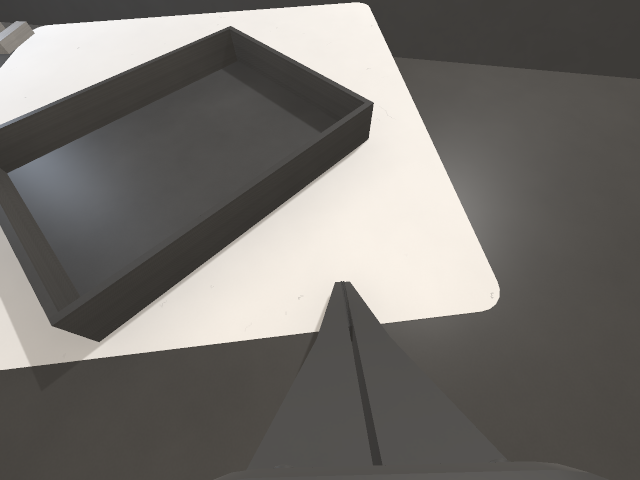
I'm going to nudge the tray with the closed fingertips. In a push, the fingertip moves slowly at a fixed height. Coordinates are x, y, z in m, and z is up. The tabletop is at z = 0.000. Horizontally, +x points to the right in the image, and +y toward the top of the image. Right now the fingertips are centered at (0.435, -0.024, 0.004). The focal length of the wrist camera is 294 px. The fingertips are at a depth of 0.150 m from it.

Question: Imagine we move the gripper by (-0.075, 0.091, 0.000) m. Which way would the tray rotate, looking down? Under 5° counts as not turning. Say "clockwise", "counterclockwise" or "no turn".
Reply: counterclockwise

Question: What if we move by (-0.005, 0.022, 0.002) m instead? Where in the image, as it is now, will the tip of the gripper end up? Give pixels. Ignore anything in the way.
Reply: (331, 248)

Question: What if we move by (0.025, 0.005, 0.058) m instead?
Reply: (420, 208)
